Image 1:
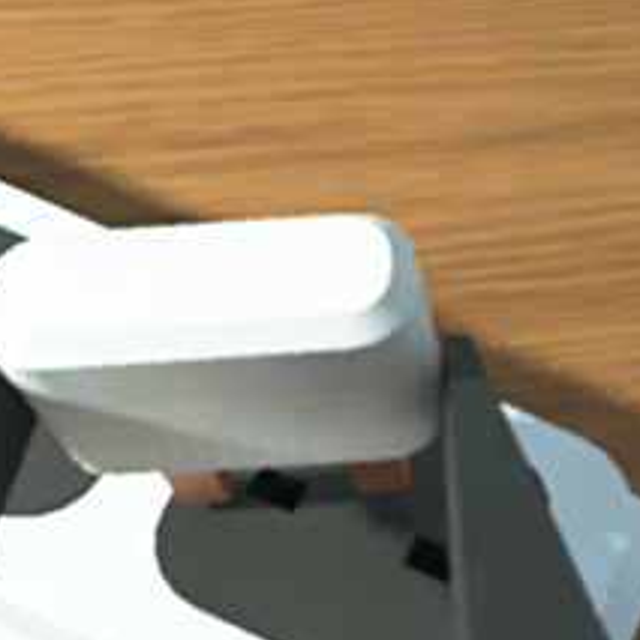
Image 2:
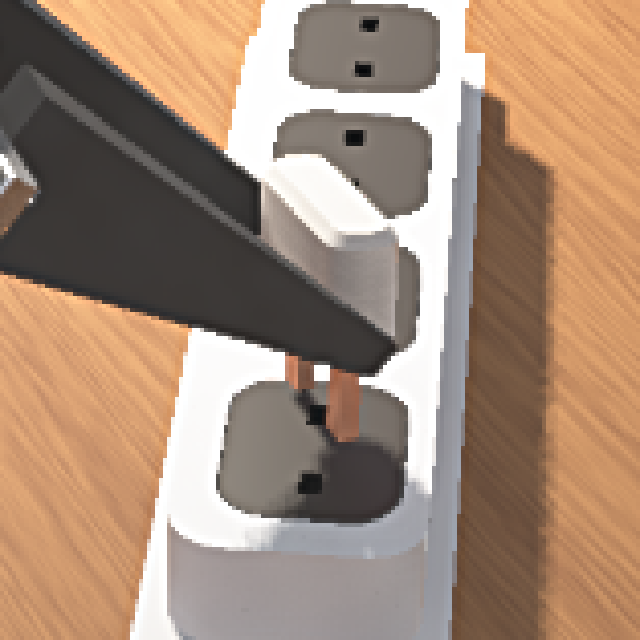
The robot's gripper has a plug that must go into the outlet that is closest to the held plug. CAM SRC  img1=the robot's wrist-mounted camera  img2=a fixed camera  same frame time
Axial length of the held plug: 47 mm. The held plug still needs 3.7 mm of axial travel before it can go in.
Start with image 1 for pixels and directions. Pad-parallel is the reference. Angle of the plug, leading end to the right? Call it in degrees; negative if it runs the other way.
8

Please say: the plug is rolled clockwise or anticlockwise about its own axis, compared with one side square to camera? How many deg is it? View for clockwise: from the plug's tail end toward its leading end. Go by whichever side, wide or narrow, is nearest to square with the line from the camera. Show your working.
Across its leading end, its midline runs from (182, 491) to (409, 476)
Square to the camera, that would run from (190, 535) to (398, 433)
So it's rolled about 25° clockwise
So: 25 deg clockwise

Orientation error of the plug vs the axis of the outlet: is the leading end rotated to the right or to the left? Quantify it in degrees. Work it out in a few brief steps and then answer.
Leading end at (295, 484)
30 mm back along its center line: (236, 365)
If it were straight, that would be at (274, 378)
The difference has a component of 35.3 px to the left
At about 9.7 px/mm, that's 35.3 / 9.7 = 3.6 mm
Its tail end leans asin(3.6 / 30) = 7° that way, so its leading end points to the right
So: 7 deg right

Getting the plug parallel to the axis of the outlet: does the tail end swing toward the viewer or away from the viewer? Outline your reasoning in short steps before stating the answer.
Leading end at (295, 484)
30 mm back along its center line: (236, 365)
If it were straight, that would be at (274, 378)
The difference has a component of 20.5 px away from the viewer
At about 8.45 px/mm, that's 20.5 / 8.45 = 2.4 mm
Its tail end leans asin(2.4 / 30) = 5° that way, so its leading end points toward the viewer
So: toward

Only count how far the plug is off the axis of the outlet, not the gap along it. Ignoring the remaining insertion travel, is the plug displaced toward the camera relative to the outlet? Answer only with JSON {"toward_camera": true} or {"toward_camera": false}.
{"toward_camera": false}

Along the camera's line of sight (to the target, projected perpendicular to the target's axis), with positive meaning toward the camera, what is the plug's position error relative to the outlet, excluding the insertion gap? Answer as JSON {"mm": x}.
{"mm": -5.2}

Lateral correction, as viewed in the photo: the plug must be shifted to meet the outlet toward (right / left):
Right

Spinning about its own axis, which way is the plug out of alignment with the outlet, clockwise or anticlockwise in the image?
It's out anticlockwise.

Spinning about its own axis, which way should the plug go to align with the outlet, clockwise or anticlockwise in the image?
It should go clockwise.

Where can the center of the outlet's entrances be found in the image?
(355, 524)

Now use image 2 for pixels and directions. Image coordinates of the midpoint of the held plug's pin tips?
(320, 409)

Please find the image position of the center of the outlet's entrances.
(314, 448)

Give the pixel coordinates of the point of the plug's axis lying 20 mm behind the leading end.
(324, 319)

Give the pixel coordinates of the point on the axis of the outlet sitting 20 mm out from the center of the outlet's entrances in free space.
(318, 367)

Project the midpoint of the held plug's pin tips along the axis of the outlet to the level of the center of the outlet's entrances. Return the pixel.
(319, 423)

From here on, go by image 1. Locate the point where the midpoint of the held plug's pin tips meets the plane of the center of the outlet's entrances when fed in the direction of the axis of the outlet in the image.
(298, 494)

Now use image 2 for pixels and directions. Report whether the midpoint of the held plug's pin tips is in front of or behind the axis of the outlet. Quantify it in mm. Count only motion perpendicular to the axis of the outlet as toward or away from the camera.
8.2 mm behind
